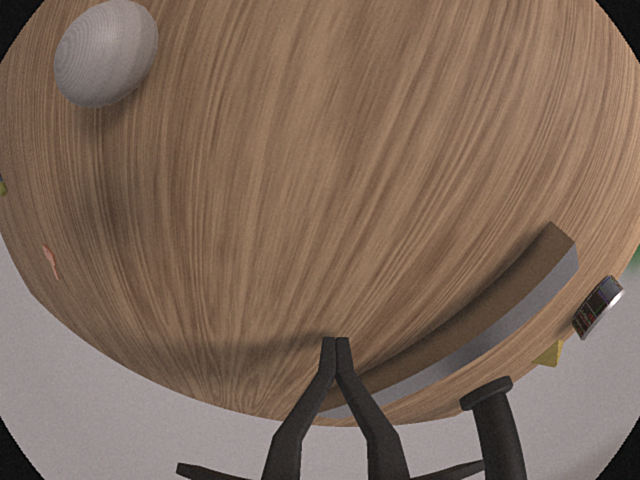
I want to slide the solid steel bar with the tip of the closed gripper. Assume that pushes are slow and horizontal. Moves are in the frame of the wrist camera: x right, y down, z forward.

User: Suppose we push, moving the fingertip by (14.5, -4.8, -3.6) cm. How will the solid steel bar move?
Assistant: It slides, and turns clockwise by about 15° (seen from above).

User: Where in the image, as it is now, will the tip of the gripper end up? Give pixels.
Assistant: (566, 254)
